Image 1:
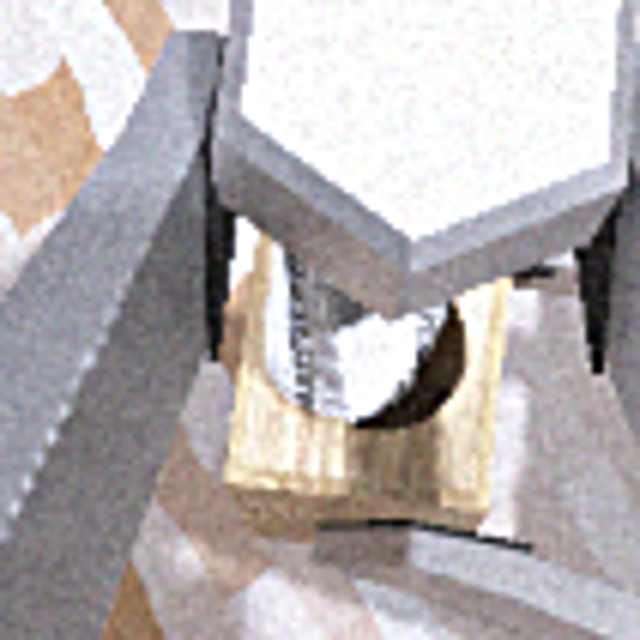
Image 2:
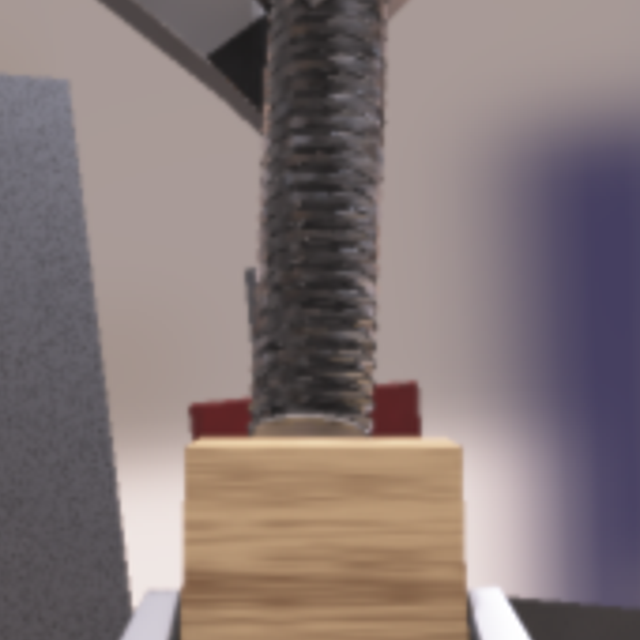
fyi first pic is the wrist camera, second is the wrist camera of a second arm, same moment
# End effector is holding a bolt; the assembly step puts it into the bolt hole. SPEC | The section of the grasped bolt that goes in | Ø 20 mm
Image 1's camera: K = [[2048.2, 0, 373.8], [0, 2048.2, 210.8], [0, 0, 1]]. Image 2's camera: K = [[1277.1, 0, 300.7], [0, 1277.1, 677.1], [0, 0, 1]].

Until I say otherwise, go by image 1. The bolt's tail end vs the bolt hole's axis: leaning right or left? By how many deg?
Right, 4 degrees

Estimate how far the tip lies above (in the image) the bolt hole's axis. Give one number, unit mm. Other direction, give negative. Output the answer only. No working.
-0.7

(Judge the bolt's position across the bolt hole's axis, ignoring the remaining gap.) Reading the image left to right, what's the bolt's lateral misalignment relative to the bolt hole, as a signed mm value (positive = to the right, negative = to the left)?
-4.7 mm

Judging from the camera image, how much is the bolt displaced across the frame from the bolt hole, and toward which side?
4.7 mm toward the left

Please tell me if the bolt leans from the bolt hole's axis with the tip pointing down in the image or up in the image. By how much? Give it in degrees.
Down, 2 degrees
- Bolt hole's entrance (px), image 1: (383, 346)
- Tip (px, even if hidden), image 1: (345, 341)
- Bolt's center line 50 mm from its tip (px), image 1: (379, 226)
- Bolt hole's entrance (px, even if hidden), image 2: (318, 473)
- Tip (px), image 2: (310, 442)
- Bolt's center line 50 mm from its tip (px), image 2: (322, 146)
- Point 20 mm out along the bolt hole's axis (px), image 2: (318, 351)
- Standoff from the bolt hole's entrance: 6.9 mm
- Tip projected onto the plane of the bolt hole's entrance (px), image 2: (310, 484)
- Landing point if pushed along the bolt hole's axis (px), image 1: (345, 352)

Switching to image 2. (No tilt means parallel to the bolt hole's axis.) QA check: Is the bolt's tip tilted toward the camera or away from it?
The tip is tilted 4° away from the camera.

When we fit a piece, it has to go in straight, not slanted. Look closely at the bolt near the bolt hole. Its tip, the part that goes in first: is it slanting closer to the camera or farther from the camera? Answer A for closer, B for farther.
B

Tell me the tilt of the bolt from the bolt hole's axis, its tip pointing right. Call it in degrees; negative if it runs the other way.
-2

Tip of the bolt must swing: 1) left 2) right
2
